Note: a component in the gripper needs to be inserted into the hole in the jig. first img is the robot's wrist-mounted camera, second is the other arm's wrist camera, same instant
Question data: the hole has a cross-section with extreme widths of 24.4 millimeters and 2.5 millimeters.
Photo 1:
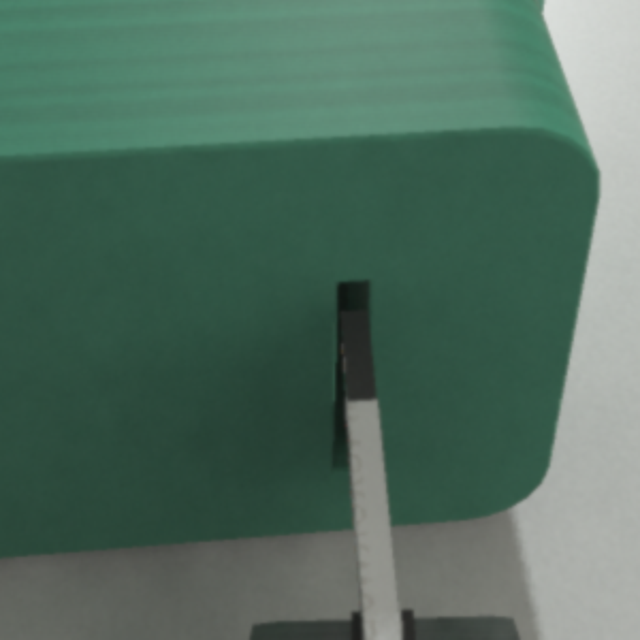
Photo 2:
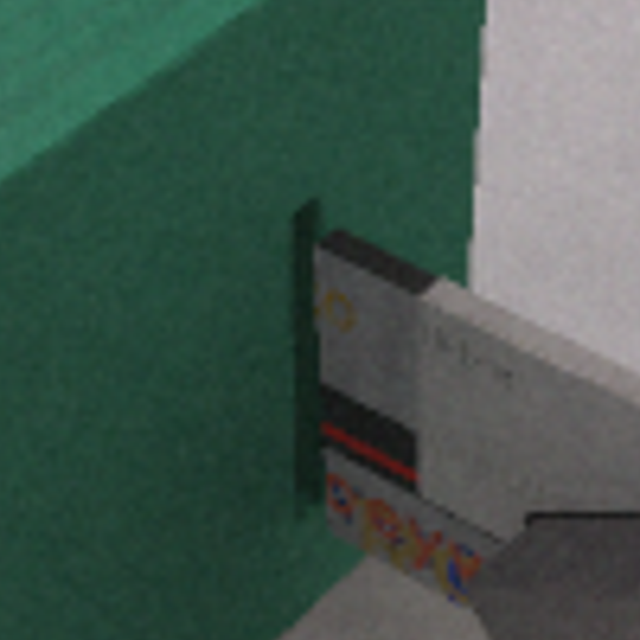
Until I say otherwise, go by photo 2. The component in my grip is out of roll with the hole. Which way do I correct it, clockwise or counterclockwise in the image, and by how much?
Clockwise, by 3°.
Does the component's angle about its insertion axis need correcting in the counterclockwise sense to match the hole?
No.
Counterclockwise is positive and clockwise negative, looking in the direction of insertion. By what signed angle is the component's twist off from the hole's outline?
+3°
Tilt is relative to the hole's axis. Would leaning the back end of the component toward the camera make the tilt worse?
Yes
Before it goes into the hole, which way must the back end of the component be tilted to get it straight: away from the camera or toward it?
The back end must be tilted 2° away from the camera.
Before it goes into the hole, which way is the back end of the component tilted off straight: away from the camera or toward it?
The back end is tilted 2° toward the camera.
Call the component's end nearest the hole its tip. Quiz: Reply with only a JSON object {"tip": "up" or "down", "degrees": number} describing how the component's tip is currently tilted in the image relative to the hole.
{"tip": "up", "degrees": 2}
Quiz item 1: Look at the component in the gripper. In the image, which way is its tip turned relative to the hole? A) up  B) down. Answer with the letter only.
A
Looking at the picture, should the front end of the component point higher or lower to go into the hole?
lower
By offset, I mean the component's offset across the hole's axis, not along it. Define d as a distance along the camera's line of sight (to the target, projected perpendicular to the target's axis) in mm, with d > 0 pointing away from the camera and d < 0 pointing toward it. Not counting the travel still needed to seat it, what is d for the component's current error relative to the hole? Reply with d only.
1.3
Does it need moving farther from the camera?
No.
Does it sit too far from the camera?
Yes.
